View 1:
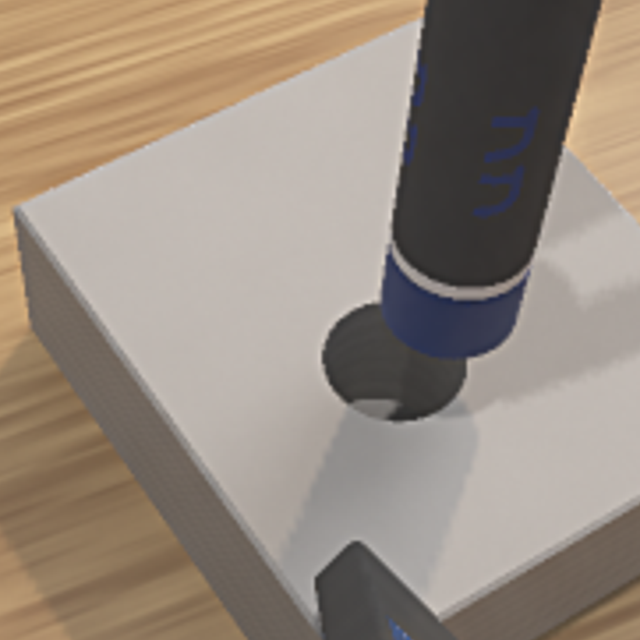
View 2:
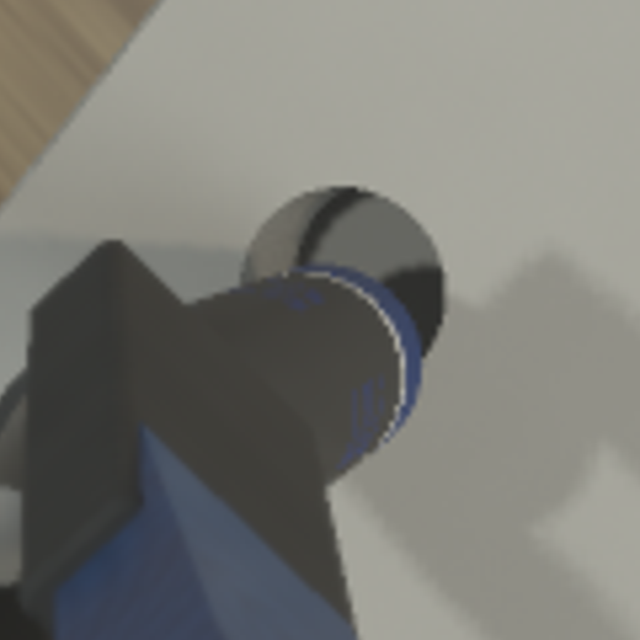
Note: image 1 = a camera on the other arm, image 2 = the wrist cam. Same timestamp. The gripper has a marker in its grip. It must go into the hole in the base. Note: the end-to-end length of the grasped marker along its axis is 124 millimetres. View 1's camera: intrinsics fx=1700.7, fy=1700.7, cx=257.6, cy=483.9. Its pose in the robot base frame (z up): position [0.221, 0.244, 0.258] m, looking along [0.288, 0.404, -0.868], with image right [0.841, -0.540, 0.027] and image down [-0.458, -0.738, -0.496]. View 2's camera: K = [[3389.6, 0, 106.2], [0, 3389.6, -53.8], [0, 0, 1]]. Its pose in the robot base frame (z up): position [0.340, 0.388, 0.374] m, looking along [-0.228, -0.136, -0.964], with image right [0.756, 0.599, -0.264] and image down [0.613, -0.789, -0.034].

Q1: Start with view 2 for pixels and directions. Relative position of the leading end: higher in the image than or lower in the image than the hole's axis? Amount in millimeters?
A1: lower, 5.2 mm
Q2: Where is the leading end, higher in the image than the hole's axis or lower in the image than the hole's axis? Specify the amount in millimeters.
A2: lower, 5.2 mm
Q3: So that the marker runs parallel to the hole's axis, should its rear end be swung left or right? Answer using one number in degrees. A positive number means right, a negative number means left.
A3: -3
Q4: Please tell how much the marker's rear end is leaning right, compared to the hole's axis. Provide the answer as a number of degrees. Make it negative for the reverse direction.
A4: +3
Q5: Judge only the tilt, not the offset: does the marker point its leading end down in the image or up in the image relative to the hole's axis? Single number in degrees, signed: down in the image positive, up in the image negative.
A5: 0
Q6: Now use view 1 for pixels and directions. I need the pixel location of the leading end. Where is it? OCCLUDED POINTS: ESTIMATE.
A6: [447, 309]
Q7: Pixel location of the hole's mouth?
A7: [394, 360]
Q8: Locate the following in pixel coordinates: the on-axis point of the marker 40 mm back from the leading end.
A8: [499, 64]
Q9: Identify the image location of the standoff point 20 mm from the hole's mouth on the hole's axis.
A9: [411, 265]
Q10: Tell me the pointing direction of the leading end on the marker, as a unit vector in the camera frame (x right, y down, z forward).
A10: [-0.04, 0.54, 0.84]
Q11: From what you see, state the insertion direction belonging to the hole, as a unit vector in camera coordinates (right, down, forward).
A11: [-0.03, 0.50, 0.87]
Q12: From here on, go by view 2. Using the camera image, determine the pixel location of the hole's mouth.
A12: [342, 292]
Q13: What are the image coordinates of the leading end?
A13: [325, 362]
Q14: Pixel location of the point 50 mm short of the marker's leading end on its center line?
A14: [219, 418]
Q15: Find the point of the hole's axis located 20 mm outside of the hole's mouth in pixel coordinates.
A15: [294, 307]
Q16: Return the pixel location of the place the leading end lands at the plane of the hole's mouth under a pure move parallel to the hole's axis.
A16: [353, 351]
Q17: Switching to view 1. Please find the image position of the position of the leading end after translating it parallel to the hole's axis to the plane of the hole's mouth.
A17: [435, 365]
